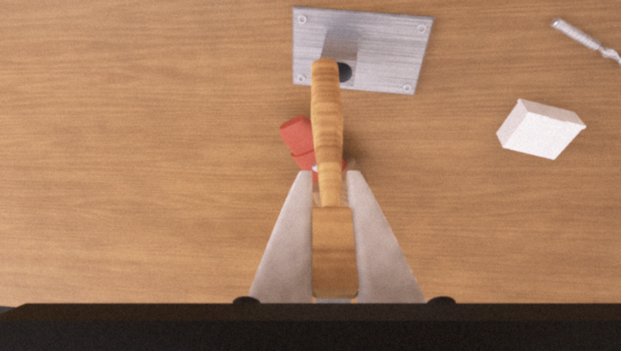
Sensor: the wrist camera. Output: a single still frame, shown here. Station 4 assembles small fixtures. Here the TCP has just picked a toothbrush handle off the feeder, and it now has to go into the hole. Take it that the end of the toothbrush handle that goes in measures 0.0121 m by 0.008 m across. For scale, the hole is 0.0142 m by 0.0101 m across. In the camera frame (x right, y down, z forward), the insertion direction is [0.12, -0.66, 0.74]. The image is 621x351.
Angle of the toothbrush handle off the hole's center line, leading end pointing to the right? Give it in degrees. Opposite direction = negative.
-7
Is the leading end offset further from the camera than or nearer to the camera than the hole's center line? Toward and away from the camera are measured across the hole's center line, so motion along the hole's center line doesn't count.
Nearer
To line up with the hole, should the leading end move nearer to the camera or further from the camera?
Further
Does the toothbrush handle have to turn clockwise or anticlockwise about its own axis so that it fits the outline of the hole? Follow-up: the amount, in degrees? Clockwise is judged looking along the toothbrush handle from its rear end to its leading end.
Clockwise, 2°
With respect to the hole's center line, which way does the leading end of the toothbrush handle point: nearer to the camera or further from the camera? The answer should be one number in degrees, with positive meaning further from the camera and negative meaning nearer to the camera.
-4
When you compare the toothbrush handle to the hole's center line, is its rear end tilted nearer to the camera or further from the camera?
Further
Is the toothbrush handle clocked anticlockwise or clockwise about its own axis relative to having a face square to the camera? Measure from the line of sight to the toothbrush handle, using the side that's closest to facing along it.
Clockwise
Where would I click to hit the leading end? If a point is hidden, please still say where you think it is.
(324, 62)
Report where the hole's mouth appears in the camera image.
(337, 72)
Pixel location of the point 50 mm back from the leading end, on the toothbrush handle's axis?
(327, 133)
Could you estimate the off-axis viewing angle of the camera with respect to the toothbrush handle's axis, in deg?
29°
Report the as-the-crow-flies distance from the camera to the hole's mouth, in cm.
16.8 cm
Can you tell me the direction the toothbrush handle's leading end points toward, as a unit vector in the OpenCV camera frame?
[0.00, -0.72, 0.69]
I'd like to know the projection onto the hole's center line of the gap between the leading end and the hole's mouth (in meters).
0.0006 m
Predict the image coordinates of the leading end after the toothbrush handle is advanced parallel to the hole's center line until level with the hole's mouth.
(324, 62)
